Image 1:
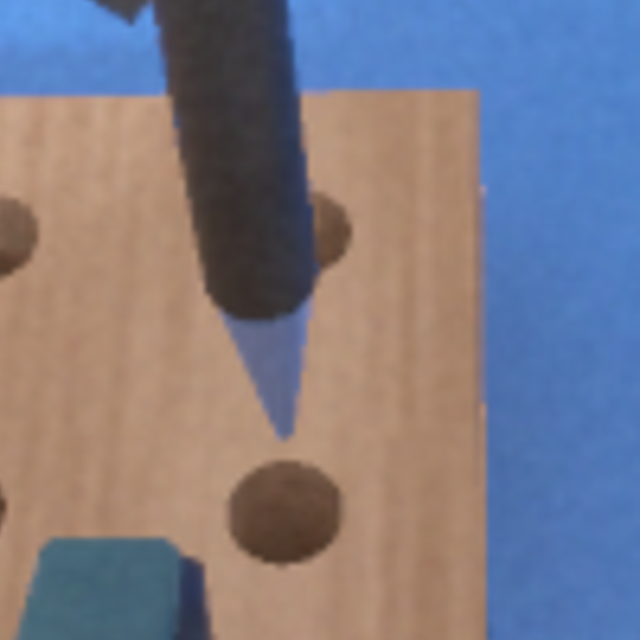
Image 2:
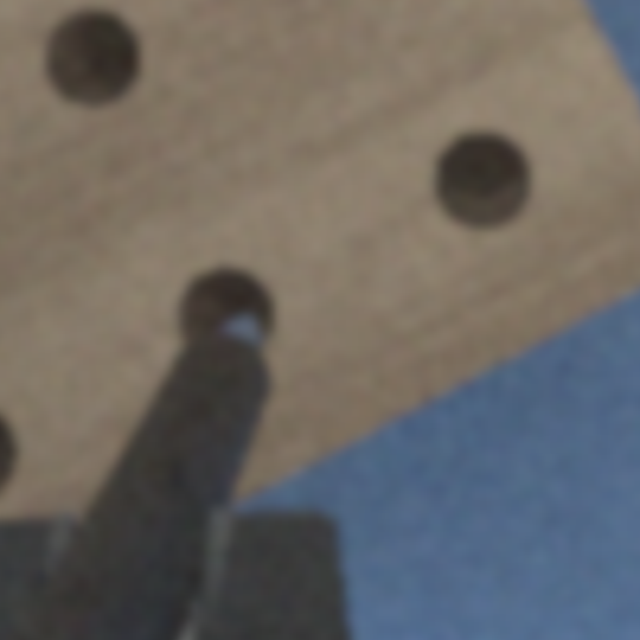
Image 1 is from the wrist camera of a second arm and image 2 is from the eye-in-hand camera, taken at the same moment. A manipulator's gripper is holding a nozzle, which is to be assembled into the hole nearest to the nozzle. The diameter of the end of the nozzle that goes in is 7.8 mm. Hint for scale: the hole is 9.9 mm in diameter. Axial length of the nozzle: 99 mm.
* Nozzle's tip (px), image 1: (284, 431)
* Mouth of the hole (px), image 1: (285, 512)
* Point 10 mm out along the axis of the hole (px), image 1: (275, 451)
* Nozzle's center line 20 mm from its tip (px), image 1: (264, 294)
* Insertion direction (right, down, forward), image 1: [0.08, 0.59, 0.80]
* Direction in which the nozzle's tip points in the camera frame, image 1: [0.08, 0.59, 0.80]
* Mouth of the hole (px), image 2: (225, 317)
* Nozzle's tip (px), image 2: (247, 324)
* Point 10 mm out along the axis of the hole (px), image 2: (214, 339)
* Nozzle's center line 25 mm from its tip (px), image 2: (217, 388)
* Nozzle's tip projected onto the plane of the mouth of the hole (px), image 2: (255, 307)
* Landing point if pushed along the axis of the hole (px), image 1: (292, 480)
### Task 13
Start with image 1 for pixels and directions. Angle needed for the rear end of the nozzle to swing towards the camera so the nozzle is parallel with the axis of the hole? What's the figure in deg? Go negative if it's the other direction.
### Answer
0
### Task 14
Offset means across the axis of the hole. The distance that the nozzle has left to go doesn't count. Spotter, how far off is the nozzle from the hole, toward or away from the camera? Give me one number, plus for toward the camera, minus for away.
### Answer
-2.9 mm
